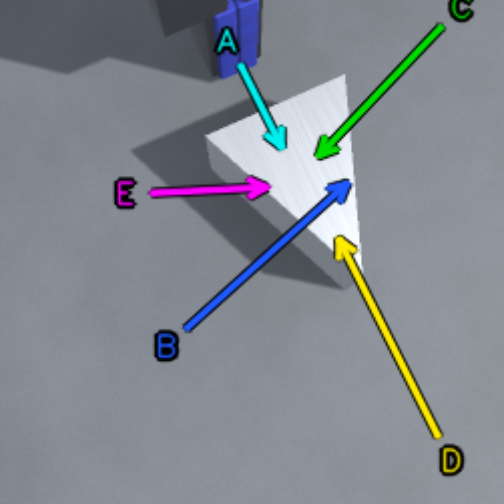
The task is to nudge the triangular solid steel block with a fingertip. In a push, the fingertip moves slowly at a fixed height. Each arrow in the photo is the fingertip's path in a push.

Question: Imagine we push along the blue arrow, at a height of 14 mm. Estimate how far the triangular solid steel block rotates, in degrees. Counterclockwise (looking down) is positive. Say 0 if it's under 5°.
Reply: 63
